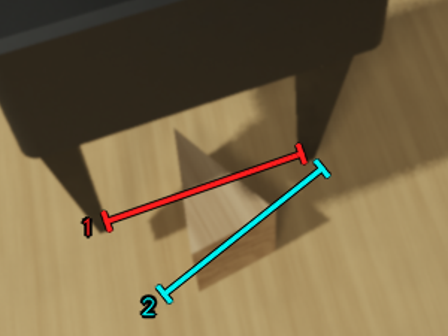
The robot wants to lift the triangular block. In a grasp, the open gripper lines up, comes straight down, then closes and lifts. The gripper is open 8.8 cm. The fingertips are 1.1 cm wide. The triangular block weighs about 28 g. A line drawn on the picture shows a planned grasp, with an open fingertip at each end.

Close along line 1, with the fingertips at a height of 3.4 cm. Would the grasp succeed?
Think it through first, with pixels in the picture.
Open fingertips: (106, 221) and (301, 153)
Way in: clear.
The fingers overlap it by 0.8 cm from their tips.
Width at the pads: 2.3 cm
Once gripped, the pads press on it about 20° from head-on.
Weight: about 28 g
Center of mass: (215, 216), 0.8 cm horizontally from the middle of where it's gripped
The pads can hold that.
Answer: Yes
